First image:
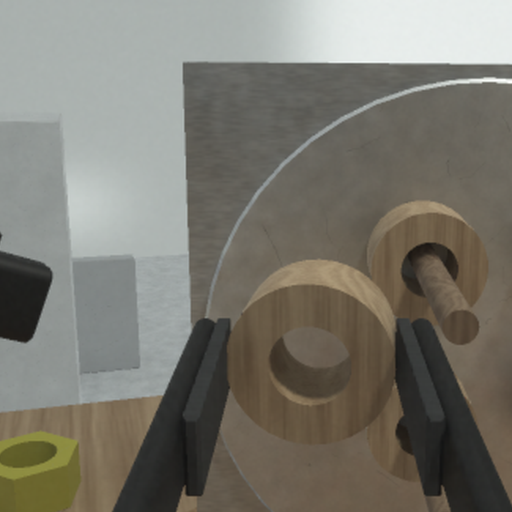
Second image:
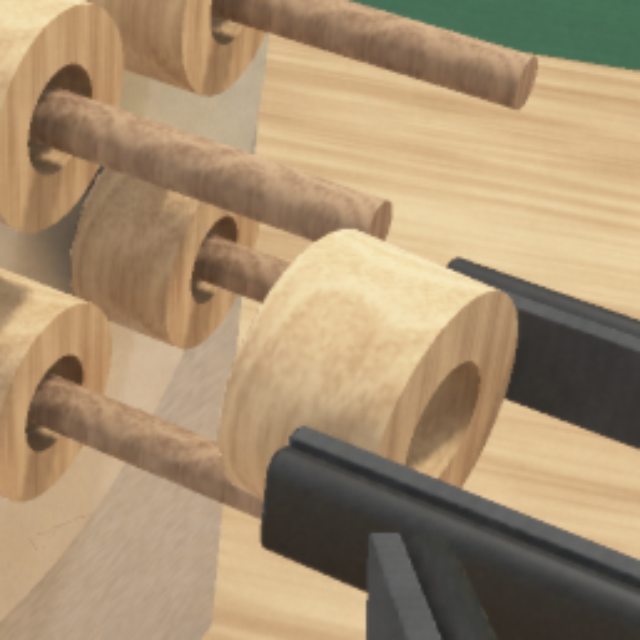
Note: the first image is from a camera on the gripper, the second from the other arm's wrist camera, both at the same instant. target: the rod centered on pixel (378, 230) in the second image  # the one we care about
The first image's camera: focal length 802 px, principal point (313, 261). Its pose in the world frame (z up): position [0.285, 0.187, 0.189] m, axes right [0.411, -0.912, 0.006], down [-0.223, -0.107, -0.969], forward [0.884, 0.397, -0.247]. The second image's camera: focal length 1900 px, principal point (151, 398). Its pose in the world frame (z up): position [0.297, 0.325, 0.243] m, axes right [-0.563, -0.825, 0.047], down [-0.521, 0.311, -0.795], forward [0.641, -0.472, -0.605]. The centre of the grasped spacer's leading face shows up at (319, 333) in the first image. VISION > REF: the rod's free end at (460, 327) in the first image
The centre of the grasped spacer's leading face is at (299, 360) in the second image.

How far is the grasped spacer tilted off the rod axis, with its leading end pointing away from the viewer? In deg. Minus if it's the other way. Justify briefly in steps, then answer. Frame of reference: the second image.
Leading end at (299, 360)
10 mm back along its center line: (397, 406)
If it were straight, that would be at (403, 400)
The difference has a component of 2.8 px toward the viewer
At about 3.33 px/mm, that's 2.8 / 3.33 = 0.8 mm
Its tail end leans asin(0.8 / 10) = 5° that way, so its leading end points away from the viewer
Answer: 5
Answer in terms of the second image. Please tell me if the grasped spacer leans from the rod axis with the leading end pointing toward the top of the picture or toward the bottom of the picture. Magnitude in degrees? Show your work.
Leading end at (299, 360)
10 mm back along its center line: (397, 406)
If it were straight, that would be at (403, 400)
The difference has a component of 7.2 px toward the bottom of the picture
At about 11.83 px/mm, that's 7.2 / 11.83 = 0.6 mm
Its tail end leans asin(0.6 / 10) = 3° that way, so its leading end points toward the top of the picture
Answer: Up, 3°
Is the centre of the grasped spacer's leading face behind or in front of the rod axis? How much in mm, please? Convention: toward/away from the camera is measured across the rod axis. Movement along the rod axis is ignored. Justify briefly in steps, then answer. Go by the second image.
The second image: leading end at (299, 360), rod at (378, 230)
The first image: leading end at (319, 333), rod at (460, 327)
Let g be the gap along the axis, d the offset away from the second image's camera, and s the offset downward in the second image
s ≈ 13.5 mm
In the second image it looks -2.6 mm out along the axis: 0.95 g + 0.32 d - 0.01 s = -2.6
In the first image it looks -9.5 mm out along the axis: 0.37 g + 0.85 d + 0.39 s = -9.5
Solving: g = 3.8 mm, d = -19.0 mm
Answer: In front, 19.0 mm
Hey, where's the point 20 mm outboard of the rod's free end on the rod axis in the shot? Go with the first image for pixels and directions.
(486, 373)
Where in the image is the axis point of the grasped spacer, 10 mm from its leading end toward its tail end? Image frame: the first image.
(312, 355)
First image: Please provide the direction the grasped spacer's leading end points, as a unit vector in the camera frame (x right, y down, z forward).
[0.10, -0.25, 0.96]
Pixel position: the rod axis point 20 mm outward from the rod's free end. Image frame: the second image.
(573, 298)
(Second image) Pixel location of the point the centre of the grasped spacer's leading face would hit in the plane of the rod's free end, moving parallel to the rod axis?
(261, 345)
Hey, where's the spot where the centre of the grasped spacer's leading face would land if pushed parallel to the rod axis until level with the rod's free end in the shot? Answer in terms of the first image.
(319, 325)
